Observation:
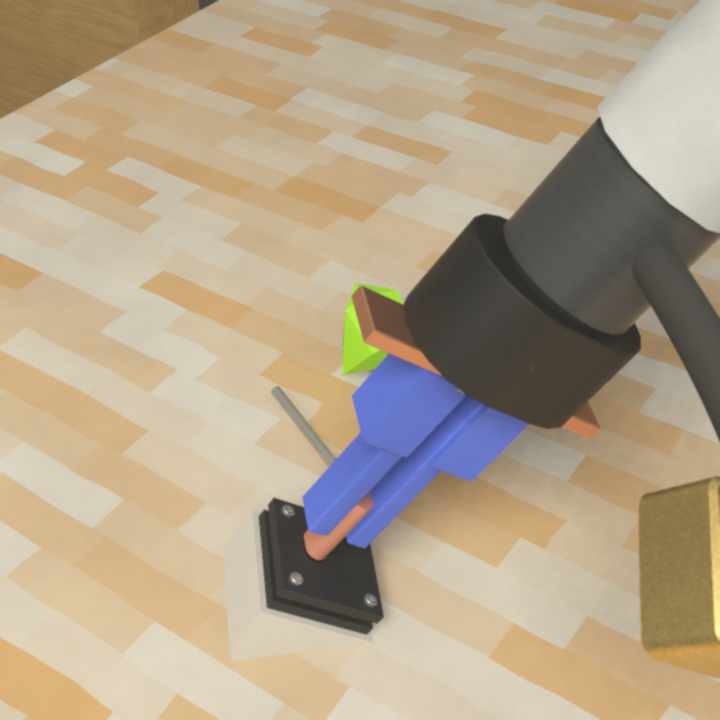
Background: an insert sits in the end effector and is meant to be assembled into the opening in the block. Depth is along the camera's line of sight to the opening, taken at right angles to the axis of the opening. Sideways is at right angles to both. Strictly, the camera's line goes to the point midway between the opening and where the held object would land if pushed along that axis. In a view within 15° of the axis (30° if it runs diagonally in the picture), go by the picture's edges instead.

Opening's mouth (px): (314, 547)
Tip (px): (314, 545)
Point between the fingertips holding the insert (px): (332, 523)
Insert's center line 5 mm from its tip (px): (321, 537)
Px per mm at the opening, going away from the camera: 1.7
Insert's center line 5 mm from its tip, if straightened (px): (321, 537)
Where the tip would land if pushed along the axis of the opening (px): (314, 546)
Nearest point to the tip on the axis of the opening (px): (314, 547)
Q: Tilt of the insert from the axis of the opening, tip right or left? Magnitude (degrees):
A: 2° left
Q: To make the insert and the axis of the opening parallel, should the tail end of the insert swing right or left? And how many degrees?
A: 2° left
